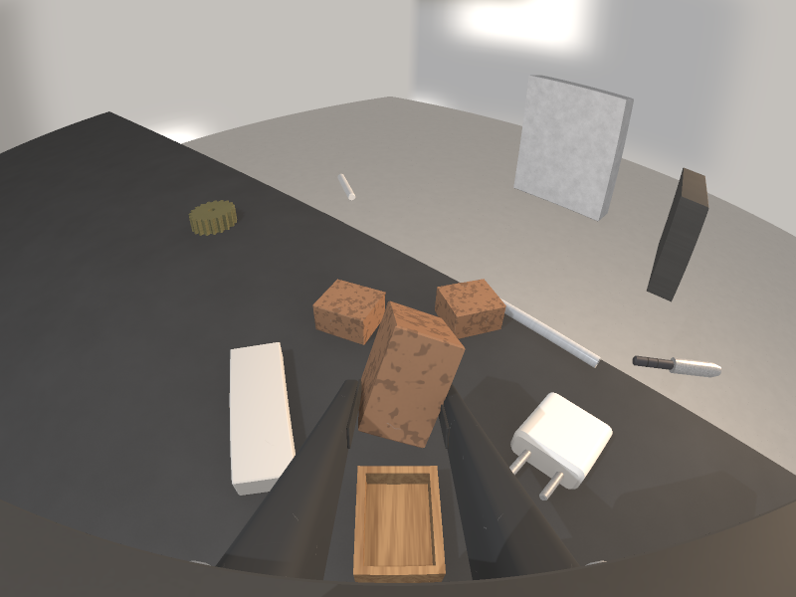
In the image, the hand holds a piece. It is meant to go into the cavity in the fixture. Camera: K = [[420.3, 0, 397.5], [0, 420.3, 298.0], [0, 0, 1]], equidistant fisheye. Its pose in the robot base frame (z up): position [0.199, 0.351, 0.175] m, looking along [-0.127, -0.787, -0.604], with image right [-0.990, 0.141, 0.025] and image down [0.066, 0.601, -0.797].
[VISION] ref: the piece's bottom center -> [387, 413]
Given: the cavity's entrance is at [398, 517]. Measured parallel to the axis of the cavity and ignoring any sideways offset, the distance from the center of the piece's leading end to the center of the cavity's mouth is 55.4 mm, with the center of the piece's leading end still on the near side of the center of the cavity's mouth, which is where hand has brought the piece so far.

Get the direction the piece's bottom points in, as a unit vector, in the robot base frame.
[0.37, 0.40, -0.84]
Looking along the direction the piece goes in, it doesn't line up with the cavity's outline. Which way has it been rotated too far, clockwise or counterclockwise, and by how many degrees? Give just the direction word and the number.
clockwise 1.7
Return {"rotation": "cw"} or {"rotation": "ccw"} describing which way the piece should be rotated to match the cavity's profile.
{"rotation": "ccw"}
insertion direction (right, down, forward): [-0.02, 0.80, 0.60]
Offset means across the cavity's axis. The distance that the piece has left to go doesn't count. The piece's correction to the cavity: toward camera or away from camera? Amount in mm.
Toward camera, 11.5 mm.
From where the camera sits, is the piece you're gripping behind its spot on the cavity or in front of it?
Behind
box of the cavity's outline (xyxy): [362, 472, 435, 566]
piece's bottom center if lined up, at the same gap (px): [403, 445]
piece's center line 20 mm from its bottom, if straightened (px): [388, 370]
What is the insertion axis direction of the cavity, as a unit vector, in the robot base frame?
[0.00, 0.00, -1.00]
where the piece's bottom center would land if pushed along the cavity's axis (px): [387, 492]
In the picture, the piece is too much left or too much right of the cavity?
Too much left
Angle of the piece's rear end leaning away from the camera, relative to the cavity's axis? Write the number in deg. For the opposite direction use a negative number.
+28.6
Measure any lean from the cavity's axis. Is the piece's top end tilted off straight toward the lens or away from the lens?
Away from the lens, 28.6 degrees.
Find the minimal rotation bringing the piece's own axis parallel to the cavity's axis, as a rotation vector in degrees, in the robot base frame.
[-24, 22, 0]
